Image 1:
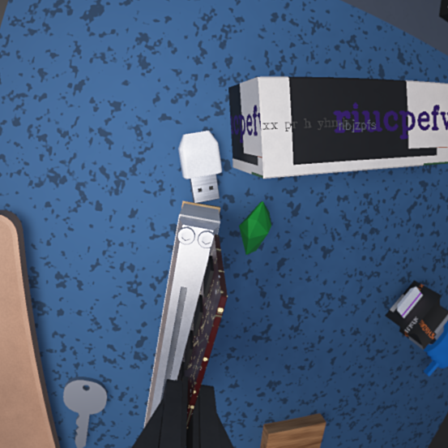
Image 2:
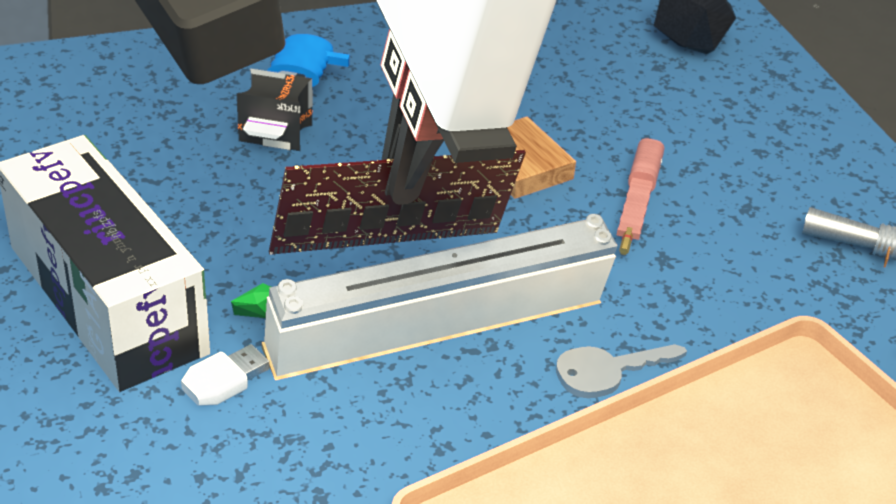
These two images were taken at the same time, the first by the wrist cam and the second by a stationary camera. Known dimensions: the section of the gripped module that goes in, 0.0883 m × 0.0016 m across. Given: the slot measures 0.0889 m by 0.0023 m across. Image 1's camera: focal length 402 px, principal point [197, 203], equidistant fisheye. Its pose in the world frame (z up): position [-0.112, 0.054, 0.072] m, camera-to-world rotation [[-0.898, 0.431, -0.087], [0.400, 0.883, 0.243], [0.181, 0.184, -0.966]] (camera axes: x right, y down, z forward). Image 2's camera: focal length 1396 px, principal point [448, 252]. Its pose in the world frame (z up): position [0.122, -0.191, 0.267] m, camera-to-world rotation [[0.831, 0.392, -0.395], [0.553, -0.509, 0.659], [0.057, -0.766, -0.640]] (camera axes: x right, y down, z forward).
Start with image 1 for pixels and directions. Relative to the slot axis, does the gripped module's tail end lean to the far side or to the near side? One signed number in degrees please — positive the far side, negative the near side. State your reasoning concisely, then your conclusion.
Leading end at [188, 342]
10 mm back along its center line: [187, 359]
If it were straight, that would be at [187, 356]
The difference has a component of 2.9 px to the far side
At about 2.41 px/mm, that's 2.9 / 2.41 = 1.2 mm
Its tail end leans asin(1.2 / 10) = 7° that way, so its leading end points to the near side
Answer: 7
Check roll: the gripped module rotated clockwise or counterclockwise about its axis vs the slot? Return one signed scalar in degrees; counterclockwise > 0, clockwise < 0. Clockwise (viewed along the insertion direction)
-2
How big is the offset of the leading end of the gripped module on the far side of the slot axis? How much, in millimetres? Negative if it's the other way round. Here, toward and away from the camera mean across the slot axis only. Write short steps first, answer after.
Image 1: leading end at [188, 342], slot at [167, 379]
Image 2: leading end at [386, 242], slot at [458, 263]
Let g be the gap along the axis, d the offset away from image 1's camera, and s the offset to the right in image 1
s ≈ 6.2 mm
In image 1 it looks -15.0 mm out along the axis: 0.56 g + 0.83 d - 0.03 s = -15.0
In image 2 it looks -27.4 mm across the axis (right is positive): 0.84 d - 0.55 s = -27.4
Solving: g = 15.9 mm, d = -28.6 mm
Answer: -28.6
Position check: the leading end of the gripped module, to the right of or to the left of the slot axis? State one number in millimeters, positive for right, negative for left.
6.2
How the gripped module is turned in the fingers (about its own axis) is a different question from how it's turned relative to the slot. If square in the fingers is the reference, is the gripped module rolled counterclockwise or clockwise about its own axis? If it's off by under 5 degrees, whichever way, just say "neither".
neither
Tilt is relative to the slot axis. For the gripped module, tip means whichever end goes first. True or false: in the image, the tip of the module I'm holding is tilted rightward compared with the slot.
False
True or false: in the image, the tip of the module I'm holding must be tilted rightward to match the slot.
True
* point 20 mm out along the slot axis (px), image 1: [162, 406]
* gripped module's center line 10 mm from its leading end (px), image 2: [391, 223]
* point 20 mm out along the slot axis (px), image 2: [466, 230]
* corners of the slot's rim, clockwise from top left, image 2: [349, 285], [559, 239], [561, 243], [351, 289]
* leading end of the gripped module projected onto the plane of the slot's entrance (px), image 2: [381, 268]
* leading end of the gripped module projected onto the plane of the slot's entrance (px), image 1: [190, 324]
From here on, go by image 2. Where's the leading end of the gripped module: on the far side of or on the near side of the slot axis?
near side
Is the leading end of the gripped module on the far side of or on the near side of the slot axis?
near side
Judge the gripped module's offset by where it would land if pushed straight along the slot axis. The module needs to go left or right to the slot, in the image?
Right
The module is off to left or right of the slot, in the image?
Left
